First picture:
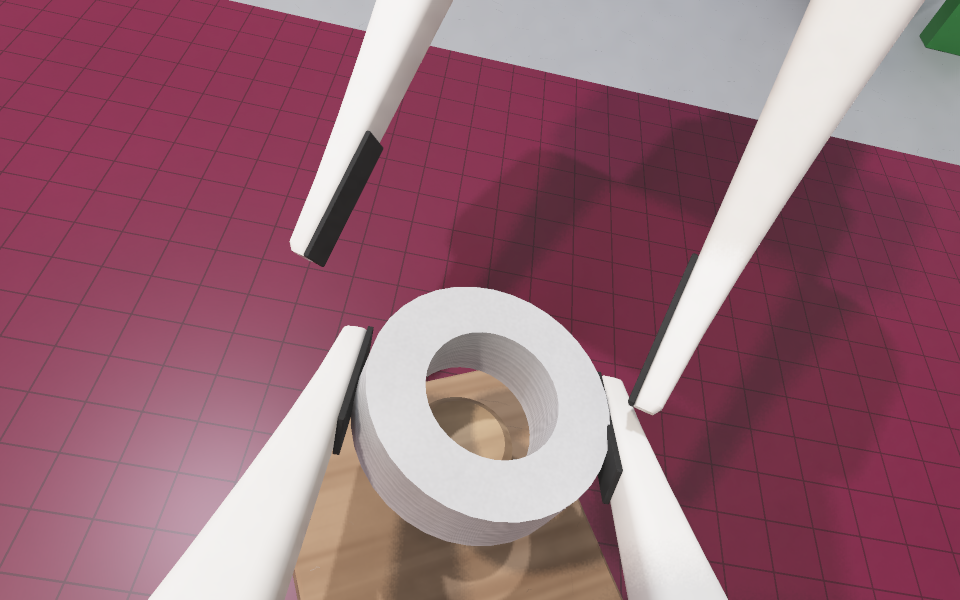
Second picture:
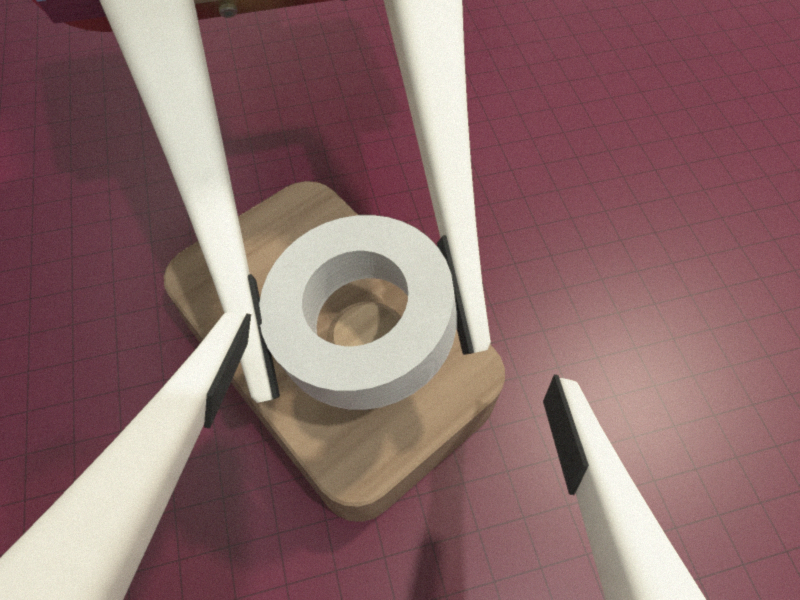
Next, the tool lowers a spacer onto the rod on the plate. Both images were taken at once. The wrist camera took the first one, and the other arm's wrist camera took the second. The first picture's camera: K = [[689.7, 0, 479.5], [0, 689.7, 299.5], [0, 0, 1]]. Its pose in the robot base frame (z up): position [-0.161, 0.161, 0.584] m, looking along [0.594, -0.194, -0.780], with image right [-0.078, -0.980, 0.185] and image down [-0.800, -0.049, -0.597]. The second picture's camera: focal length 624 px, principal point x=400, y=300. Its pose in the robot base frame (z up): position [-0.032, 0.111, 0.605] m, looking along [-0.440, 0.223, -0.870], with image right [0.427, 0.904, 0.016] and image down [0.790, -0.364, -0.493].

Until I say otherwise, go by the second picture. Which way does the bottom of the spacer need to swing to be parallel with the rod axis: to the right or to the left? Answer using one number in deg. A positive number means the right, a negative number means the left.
-8.7
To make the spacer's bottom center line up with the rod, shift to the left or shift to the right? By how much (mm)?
Right, 0.4 mm
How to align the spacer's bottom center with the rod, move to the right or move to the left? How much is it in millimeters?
Right, 0.4 mm
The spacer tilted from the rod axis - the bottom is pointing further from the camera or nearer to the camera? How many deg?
Further, 1.0 degrees
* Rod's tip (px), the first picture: x=461, y=439
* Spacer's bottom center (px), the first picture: x=469, y=424
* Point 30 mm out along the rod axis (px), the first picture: x=490, y=361
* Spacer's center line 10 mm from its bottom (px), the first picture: x=486, y=402
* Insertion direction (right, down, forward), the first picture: [-0.18, 0.60, 0.78]
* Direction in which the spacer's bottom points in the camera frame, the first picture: [-0.33, 0.55, 0.76]
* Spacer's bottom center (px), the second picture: x=365, y=321
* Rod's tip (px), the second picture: x=367, y=334
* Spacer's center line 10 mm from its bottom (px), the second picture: x=357, y=303
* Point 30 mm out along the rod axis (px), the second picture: x=363, y=273
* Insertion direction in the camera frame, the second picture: [-0.02, 0.49, 0.87]
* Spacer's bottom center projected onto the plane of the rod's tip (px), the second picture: x=366, y=334
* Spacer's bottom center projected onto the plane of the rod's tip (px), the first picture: x=463, y=440
